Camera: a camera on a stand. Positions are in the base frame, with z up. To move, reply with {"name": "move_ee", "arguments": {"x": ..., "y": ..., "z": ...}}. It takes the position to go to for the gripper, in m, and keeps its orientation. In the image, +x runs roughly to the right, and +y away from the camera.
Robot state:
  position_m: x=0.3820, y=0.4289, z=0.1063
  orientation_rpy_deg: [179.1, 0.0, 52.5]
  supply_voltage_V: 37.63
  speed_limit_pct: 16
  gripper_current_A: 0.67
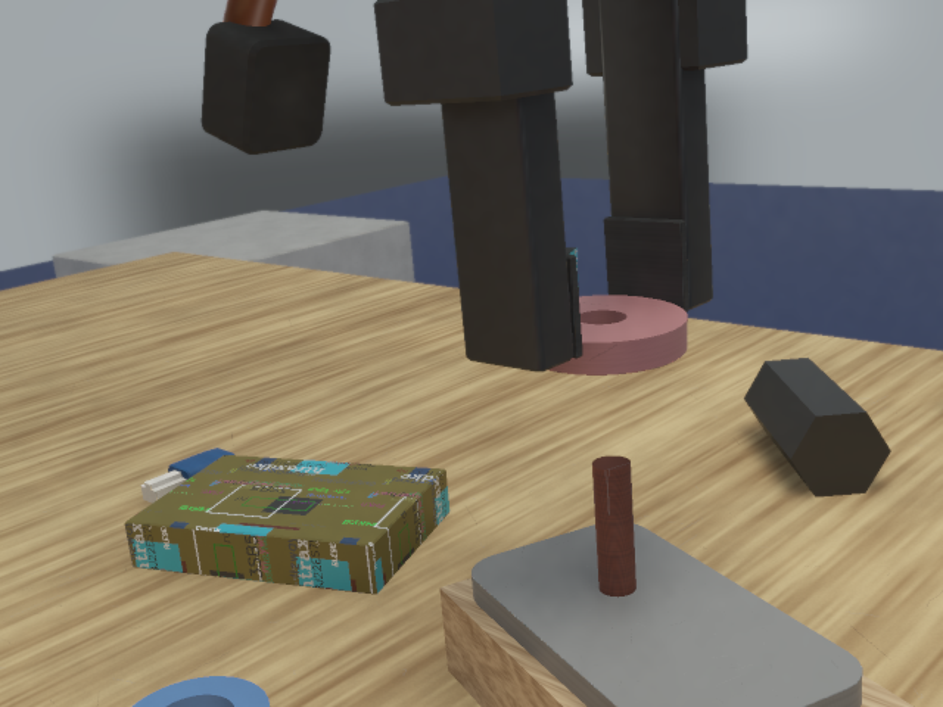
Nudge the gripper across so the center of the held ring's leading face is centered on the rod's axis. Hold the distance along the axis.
{"name": "move_ee", "arguments": {"x": 0.3829, "y": 0.4289, "z": 0.1063}}
